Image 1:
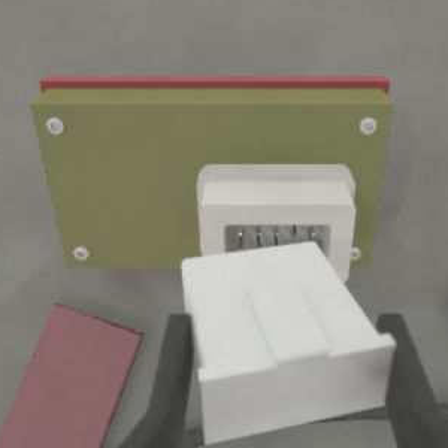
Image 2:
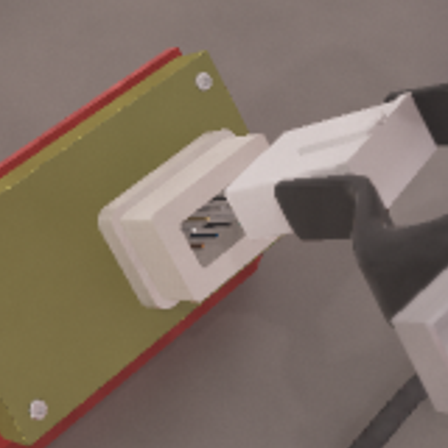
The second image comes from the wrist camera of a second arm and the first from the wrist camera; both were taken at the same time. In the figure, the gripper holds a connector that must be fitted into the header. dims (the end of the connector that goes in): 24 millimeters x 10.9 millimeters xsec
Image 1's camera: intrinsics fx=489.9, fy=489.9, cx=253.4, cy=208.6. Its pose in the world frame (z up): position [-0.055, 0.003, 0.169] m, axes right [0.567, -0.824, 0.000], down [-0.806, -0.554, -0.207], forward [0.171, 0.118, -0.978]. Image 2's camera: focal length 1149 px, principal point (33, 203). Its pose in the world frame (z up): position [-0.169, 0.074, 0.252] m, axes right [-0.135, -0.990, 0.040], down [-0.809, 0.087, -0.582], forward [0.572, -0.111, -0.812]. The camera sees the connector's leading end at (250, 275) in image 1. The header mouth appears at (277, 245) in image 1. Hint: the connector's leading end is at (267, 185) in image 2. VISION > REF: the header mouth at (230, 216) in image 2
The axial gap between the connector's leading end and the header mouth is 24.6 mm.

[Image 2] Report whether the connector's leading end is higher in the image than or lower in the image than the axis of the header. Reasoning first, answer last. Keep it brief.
Leading end at (267, 185), header at (230, 216)
Gap along the axis ≈ 24.6 mm
Pushed straight in, it lands at (189, 191)
Its miss has a component of 27.1 px toward the top of the picture
Scale that way ≈ 4.8 px/mm
Offset = 27.1 / 4.8 = 5.6 mm
Answer: Higher
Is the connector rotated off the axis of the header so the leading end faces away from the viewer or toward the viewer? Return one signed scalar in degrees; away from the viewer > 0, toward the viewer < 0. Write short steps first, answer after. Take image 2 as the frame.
If it were straight, the connector would be seen about 40° from end-on
It's seen about 52° from end-on
Its rear end leans 52 - 40 = 12° away from the viewer, so its leading end points toward the viewer
Answer: -12
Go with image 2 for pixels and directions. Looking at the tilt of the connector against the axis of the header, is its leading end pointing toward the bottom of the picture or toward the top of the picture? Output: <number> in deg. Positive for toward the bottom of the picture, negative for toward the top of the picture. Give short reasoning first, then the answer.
Leading end at (267, 185)
20 mm back along its center line: (358, 163)
If it were straight, that would be at (343, 179)
The difference has a component of 15.5 px toward the top of the picture
At about 5.78 px/mm, that's 15.5 / 5.78 = 2.7 mm
Its rear end leans asin(2.7 / 20) = 8° that way, so its leading end points toward the bottom of the picture
Answer: 8
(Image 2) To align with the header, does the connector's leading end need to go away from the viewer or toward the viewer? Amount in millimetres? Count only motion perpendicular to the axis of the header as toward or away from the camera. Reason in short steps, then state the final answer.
Image 2: leading end at (267, 185), header at (230, 216)
Image 1: leading end at (250, 275), header at (277, 245)
Let g be the gap along the axis, d the offset away from image 2's camera, and s the offset downward in image 2
s ≈ -5.6 mm
In image 2 it looks 7.1 mm out along the axis: 0.61 g + 0.79 d + 0.01 s = 7.1
In image 1 it looks -5.0 mm across the axis (right is positive): 0.83 d - 0.56 s = -5.0
Solving: g = 24.4 mm, d = -9.8 mm
Answer: Away, 9.8 mm
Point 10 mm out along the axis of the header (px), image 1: (279, 271)
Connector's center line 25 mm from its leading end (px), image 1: (295, 381)
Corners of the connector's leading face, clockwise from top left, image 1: (180, 258), (316, 240), (313, 289), (185, 310)
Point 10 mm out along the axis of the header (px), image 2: (261, 214)
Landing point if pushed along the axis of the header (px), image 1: (251, 208)
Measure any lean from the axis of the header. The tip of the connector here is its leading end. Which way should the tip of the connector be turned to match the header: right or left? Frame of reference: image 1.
Right
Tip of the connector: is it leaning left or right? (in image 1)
Left.
